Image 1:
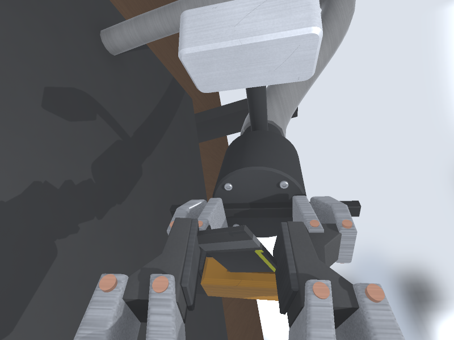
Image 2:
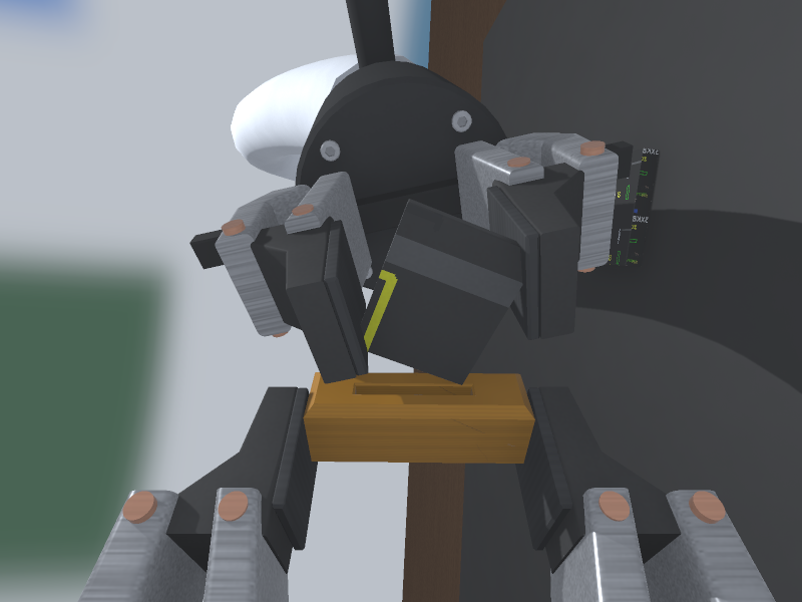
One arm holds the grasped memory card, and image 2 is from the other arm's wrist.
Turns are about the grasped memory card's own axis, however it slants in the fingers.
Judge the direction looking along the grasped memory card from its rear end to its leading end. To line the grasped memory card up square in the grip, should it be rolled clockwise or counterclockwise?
Counterclockwise
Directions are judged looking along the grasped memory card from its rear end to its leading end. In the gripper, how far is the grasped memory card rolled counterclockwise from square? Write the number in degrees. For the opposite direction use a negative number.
-12
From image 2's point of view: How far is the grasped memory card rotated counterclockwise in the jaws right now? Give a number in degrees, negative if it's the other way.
-12
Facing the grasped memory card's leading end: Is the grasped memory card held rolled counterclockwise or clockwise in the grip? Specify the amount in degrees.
Counterclockwise, 12°
